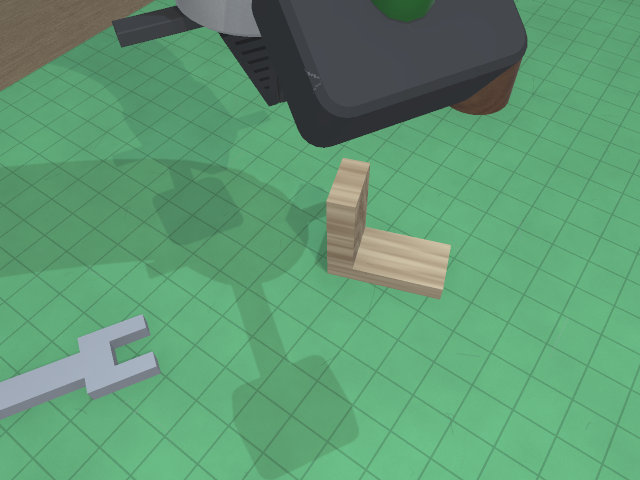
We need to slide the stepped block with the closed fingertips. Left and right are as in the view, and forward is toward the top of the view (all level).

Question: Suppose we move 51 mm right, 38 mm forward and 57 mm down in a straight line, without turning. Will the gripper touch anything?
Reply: No
